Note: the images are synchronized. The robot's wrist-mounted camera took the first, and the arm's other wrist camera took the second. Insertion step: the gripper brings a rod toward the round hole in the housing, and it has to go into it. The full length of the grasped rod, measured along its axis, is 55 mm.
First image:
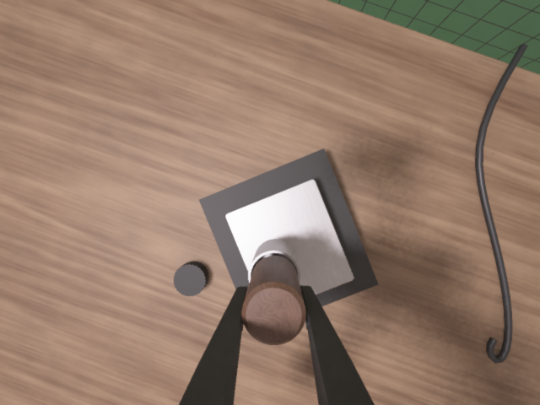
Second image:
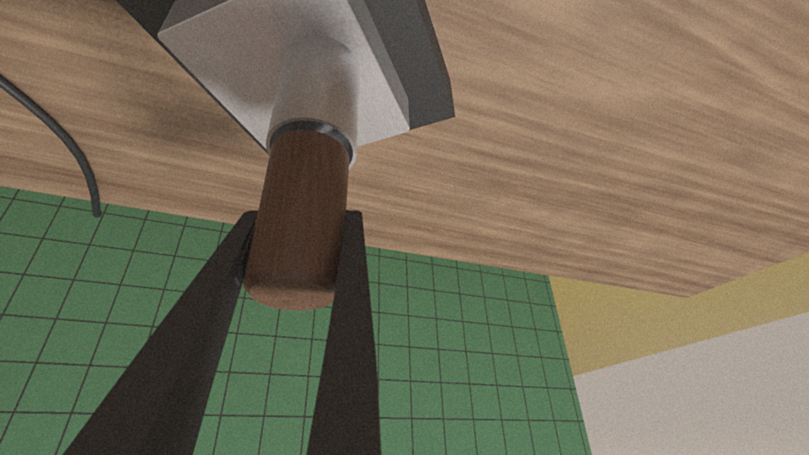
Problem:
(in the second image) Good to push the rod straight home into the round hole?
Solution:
Yes. It's lined up and straight, so push it straight in.

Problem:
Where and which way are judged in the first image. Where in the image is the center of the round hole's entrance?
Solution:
(274, 276)

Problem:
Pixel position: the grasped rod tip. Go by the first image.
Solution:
(274, 277)

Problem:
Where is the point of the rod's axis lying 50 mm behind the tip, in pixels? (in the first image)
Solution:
(273, 310)

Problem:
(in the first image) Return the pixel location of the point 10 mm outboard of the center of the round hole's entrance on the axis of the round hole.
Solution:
(274, 281)

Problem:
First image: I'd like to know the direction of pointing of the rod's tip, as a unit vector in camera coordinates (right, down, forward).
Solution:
[0.02, -0.03, 1.00]

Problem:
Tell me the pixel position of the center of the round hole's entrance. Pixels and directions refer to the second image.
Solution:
(312, 151)

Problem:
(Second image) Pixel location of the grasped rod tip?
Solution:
(311, 154)

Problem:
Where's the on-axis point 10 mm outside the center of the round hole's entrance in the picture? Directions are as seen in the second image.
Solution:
(309, 172)

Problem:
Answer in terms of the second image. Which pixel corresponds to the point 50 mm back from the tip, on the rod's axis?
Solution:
(294, 279)

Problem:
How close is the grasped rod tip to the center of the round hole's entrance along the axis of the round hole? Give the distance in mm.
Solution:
1.3 mm

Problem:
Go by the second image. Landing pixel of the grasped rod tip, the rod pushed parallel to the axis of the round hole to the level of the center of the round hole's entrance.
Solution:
(311, 151)

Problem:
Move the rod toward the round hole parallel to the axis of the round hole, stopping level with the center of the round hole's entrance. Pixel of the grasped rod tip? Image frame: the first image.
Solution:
(274, 276)

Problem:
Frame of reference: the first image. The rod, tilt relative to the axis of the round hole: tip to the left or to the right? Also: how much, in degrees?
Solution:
0°
